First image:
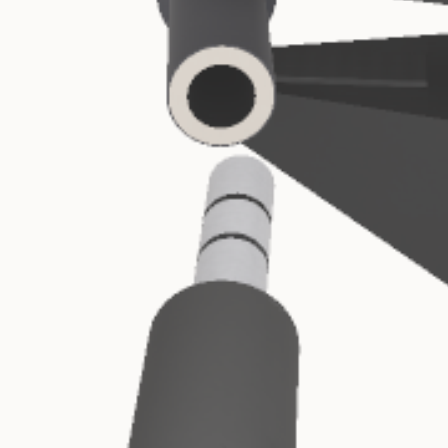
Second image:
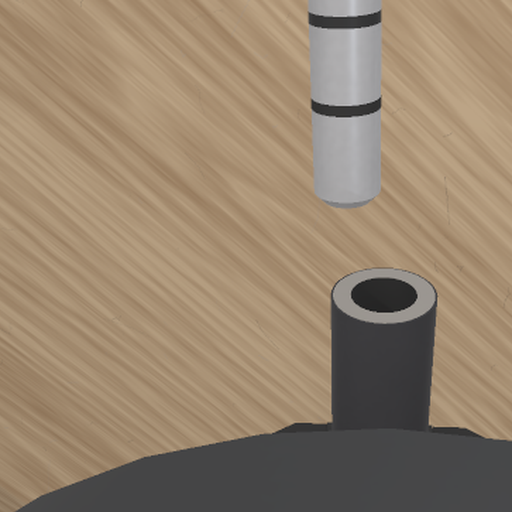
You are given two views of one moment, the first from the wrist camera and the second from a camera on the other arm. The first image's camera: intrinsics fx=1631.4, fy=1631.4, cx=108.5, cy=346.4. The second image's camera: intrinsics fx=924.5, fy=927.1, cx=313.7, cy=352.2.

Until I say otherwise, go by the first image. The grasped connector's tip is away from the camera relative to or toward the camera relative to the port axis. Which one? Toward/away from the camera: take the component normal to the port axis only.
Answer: Away
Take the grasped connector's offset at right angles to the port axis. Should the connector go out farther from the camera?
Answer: No
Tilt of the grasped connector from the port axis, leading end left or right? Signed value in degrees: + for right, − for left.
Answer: 5
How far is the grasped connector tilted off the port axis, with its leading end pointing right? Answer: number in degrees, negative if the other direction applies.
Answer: 5
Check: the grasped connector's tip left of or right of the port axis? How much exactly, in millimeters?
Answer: 1.6 mm right
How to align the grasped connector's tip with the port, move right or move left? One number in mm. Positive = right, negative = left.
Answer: -1.6
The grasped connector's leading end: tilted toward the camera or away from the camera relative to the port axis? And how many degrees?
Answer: 1° toward
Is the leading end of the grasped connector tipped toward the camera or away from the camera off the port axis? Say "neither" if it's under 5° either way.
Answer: neither
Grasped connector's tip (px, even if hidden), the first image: (242, 180)
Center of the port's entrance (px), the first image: (221, 96)
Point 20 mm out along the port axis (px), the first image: (225, 181)
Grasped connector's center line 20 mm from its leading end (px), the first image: (230, 284)
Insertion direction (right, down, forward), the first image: [0.04, -0.52, 0.85]
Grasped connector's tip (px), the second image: (347, 199)
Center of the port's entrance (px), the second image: (384, 294)
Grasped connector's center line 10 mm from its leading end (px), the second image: (346, 95)
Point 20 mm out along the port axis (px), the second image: (389, 111)
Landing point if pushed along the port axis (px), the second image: (347, 303)
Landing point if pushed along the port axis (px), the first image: (238, 130)
